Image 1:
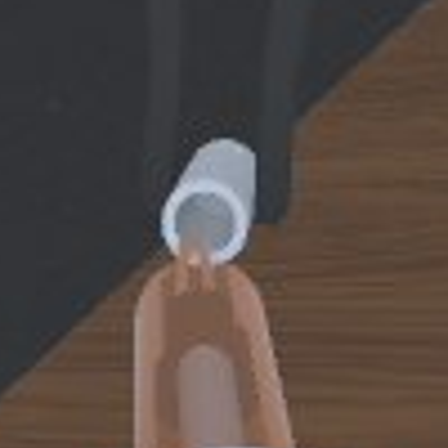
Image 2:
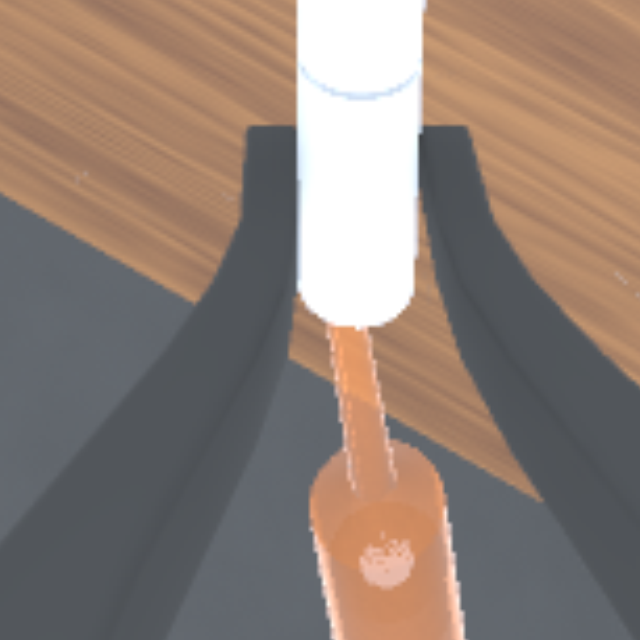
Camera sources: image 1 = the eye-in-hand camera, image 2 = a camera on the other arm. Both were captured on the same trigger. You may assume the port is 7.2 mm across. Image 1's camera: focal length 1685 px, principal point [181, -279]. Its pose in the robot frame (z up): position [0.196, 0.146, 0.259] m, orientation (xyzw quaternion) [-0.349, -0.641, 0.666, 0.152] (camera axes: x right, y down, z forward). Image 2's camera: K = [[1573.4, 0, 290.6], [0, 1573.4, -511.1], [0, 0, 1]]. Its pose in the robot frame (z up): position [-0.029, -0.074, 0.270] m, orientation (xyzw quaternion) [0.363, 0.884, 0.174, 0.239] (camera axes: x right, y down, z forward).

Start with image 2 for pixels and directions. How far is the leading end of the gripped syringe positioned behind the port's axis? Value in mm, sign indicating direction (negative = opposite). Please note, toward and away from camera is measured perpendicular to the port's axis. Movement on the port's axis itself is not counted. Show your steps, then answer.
Image 2: leading end at [344, 310], port at [355, 278]
Image 1: leading end at [192, 248], port at [204, 223]
Let g be the gap along the axis, d the offset away from image 2's camera, and s the offset to the right in image 2
s ≈ -0.9 mm
In image 2 it looks 2.6 mm out along the axis: 0.69 g - 0.72 d = 2.6
In image 1 it looks 3.1 mm out along the axis: 0.22 g + 0.89 d - 0.41 s = 3.1
Solving: g = 5.5 mm, d = 1.7 mm
So: +1.7

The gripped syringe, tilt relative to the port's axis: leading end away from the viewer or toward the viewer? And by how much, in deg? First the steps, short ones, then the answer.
Leading end at [344, 310]
30 mm back along its center line: [382, 538]
If it were straight, that would be at [340, 556]
The difference has a component of 17.8 px away from the viewer
At about 10.29 px/mm, that's 17.8 / 10.29 = 1.7 mm
Its tail end leans asin(1.7 / 30) = 3° that way, so its leading end points toward the viewer
So: 3 degrees toward

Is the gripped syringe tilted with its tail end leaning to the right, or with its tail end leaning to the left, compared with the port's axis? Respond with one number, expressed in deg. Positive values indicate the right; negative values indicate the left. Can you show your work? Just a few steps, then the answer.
Leading end at [344, 310]
30 mm back along its center line: [382, 538]
If it were straight, that would be at [340, 556]
The difference has a component of 41.8 px to the right
At about 10.65 px/mm, that's 41.8 / 10.65 = 3.9 mm
Its tail end leans asin(3.9 / 30) = 7° that way, so its leading end points to the left
So: +7
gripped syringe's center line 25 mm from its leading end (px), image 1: [199, 321]
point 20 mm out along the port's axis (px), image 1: [186, 263]
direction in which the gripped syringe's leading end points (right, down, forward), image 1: [-0.02, 0.03, 1.00]
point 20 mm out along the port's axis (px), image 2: [352, 451]
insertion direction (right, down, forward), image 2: [0.00, -0.94, -0.34]
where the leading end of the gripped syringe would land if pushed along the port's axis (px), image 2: [345, 262]
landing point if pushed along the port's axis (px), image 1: [197, 237]

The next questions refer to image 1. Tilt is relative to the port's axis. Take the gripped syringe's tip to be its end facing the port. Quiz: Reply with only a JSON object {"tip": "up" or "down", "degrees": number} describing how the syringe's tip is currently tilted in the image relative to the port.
{"tip": "up", "degrees": 3}

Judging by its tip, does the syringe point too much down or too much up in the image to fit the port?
up
